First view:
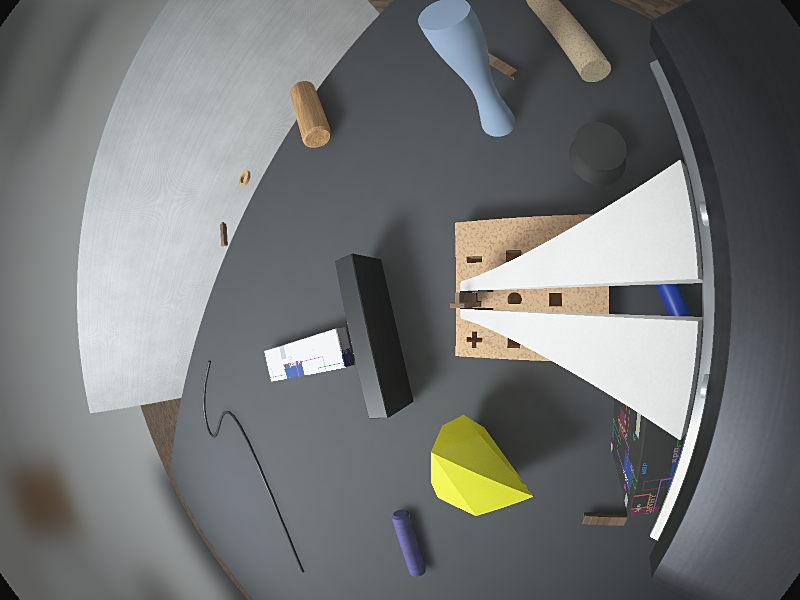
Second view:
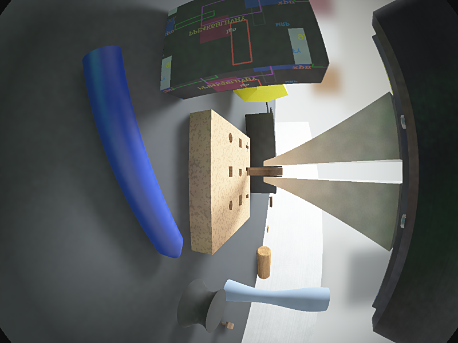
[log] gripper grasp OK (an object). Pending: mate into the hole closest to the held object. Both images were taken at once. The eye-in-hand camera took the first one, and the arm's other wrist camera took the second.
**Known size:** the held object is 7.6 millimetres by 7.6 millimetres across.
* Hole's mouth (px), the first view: (474, 299)
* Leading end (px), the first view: (474, 299)
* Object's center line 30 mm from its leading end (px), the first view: (458, 300)
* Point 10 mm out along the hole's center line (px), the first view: (470, 299)
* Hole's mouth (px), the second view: (247, 171)
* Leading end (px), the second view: (248, 171)
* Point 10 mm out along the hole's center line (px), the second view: (257, 171)
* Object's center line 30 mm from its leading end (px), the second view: (280, 171)
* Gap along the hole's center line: 1.1 mm
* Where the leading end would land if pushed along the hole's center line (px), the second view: (247, 171)
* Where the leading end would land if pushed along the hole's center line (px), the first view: (474, 299)
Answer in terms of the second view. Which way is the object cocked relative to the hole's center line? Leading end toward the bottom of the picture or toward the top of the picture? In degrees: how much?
0°
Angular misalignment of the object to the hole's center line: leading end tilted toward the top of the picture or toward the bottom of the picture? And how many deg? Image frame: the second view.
0°
